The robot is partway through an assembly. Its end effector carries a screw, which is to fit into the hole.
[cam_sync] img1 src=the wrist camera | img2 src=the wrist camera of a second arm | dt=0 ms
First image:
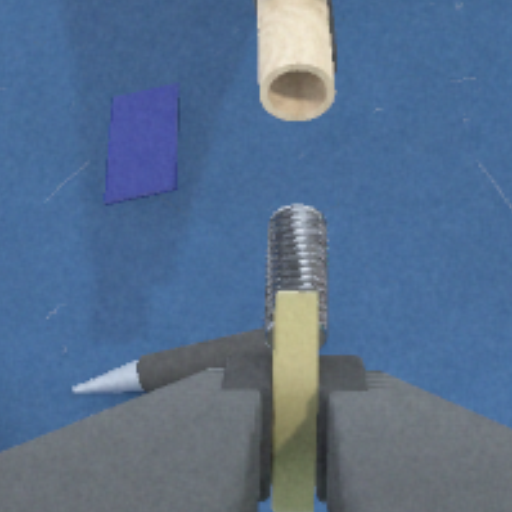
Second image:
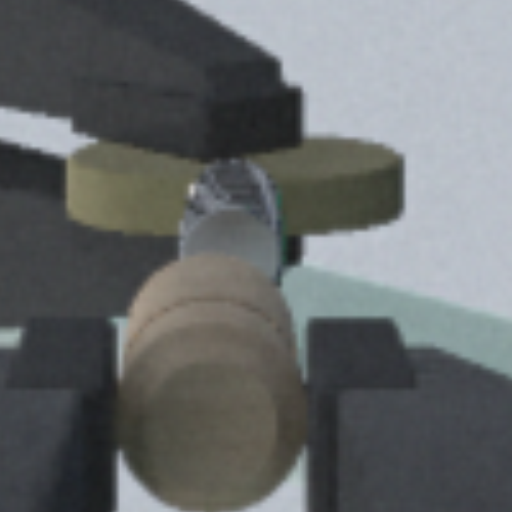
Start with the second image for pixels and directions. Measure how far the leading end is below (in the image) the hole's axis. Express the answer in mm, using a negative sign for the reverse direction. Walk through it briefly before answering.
Leading end at (231, 257), hole at (210, 338)
Gap along the axis ≈ 25.0 mm
Pushed straight in, it lands at (234, 324)
Its miss has a component of 13.6 px up in the image
Scale that way ≈ 15.29 px/mm
Offset = 13.6 / 15.29 = 0.9 mm
Final answer: -0.9

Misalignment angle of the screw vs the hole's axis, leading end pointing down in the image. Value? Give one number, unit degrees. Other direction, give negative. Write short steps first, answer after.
Leading end at (231, 257)
30 mm back along its center line: (235, 178)
If it were straight, that would be at (228, 196)
The difference has a component of 17.8 px up in the image
At about 11.57 px/mm, that's 17.8 / 11.57 = 1.5 mm
Its tail end leans asin(1.5 / 30) = 3° that way, so its leading end points down in the image
Final answer: 3

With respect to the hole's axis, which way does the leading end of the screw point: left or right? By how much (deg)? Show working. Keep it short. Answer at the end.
Leading end at (231, 257)
30 mm back along its center line: (235, 178)
If it were straight, that would be at (228, 196)
The difference has a component of 7.4 px right
At about 11.57 px/mm, that's 7.4 / 11.57 = 0.6 mm
Its tail end leans asin(0.6 / 30) = 1° that way, so its leading end points left
Final answer: left, 1°
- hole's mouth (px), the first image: (297, 93)
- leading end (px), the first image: (297, 223)
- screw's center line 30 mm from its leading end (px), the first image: (294, 414)
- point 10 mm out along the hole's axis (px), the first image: (300, 139)
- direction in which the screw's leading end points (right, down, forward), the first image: [0.01, -0.68, 0.74]
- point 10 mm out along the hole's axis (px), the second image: (210, 308)
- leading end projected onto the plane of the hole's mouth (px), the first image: (291, 101)

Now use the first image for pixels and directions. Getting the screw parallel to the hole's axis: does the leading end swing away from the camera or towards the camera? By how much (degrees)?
away, 1°
